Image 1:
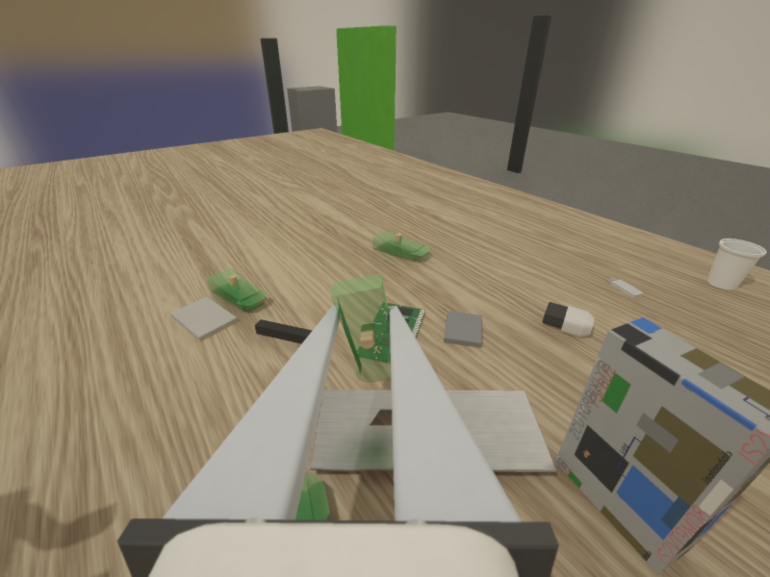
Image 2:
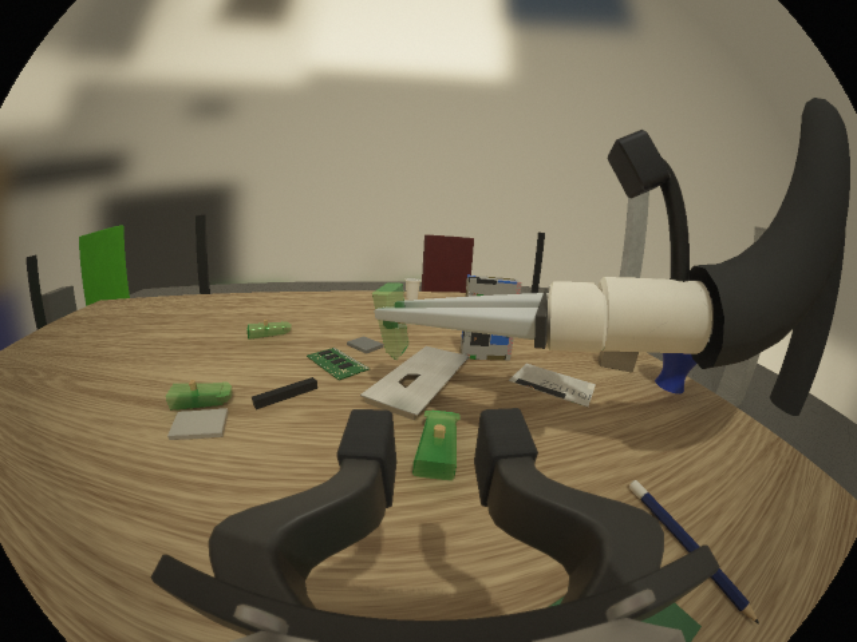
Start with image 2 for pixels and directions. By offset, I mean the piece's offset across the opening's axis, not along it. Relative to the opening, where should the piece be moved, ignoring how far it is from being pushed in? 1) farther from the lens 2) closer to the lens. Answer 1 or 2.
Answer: 1
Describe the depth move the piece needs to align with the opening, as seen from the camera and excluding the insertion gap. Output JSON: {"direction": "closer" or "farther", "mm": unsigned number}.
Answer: {"direction": "farther", "mm": 4}
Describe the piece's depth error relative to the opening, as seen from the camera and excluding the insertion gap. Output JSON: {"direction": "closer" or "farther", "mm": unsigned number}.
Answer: {"direction": "closer", "mm": 4}
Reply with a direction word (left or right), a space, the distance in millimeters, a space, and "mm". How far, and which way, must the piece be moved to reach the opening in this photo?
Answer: right 9 mm
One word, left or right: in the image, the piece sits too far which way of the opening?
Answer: left
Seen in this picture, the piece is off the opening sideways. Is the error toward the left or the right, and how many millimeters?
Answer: Toward the left, 9 mm
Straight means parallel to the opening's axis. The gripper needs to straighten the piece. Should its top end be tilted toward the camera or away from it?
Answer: away
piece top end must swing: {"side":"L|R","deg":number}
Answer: {"side":"R","deg":9.3}
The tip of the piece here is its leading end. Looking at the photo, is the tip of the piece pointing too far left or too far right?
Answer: It's pointing too far right.
